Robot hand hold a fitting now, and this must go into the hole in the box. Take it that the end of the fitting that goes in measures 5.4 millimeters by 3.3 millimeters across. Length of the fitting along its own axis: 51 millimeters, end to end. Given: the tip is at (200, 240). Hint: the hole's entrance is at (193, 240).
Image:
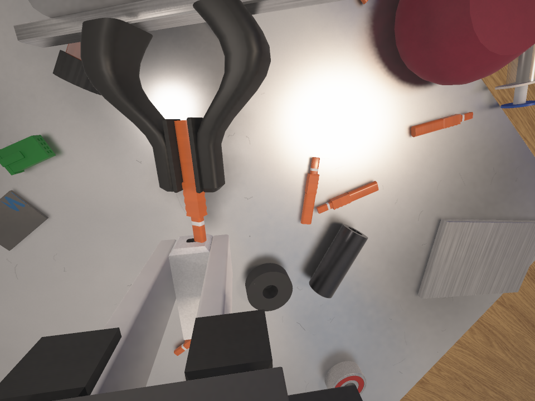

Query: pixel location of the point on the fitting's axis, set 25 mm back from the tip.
(192, 185)
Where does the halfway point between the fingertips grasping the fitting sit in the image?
(193, 189)
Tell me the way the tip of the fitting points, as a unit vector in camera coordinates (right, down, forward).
[0.05, 0.95, 0.29]
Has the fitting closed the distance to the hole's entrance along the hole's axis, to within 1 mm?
Yes
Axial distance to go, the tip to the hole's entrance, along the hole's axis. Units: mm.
0.2 mm
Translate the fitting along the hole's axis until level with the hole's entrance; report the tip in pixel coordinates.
(200, 240)
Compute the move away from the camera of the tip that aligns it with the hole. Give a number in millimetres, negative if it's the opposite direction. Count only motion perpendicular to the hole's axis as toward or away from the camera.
2.1
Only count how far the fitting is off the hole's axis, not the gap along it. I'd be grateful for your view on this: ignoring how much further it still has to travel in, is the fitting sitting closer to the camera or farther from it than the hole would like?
closer
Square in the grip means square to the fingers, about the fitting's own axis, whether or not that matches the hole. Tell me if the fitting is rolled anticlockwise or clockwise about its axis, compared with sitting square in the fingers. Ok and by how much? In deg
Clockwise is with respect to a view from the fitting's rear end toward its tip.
Unclear from this view: probably between 29° clockwise and 8° anticlockwise. I'd look again from closer, or from another side.
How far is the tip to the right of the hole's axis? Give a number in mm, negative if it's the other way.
2.9
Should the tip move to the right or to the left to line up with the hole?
Left
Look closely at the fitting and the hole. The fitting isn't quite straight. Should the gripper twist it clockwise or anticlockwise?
anticlockwise
